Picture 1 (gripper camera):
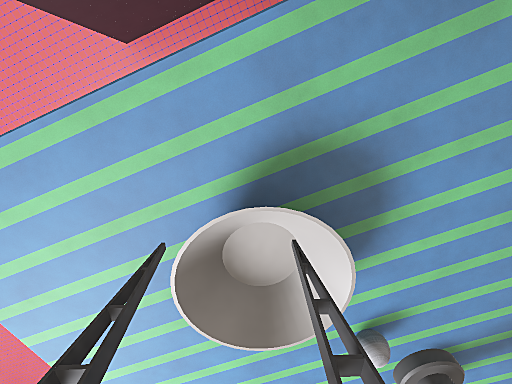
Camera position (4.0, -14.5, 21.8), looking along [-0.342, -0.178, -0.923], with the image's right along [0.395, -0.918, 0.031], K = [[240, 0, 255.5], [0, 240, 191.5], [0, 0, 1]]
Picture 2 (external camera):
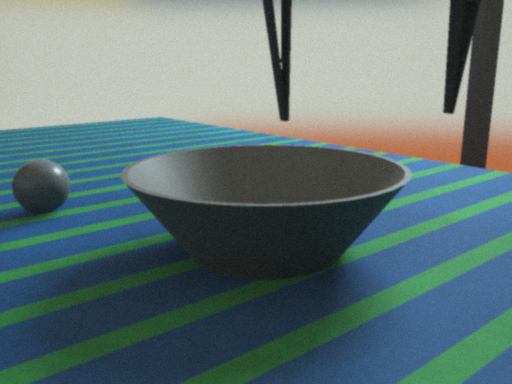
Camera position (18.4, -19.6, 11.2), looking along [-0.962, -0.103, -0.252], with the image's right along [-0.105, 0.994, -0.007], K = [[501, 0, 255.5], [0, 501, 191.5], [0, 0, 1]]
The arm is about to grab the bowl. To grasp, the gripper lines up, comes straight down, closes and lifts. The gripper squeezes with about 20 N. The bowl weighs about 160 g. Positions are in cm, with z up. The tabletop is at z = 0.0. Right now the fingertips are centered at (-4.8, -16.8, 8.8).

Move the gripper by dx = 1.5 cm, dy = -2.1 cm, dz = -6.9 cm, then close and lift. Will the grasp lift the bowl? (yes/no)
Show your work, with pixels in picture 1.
Open fingertips: (216, 194) and (306, 193)
Their height above the table: 1.9 cm
Way in: clear.
The fingers overlap it by 3.3 cm from their tips.
They meet a corner or a slope.
That's too steep for friction to hold.
Answer: no
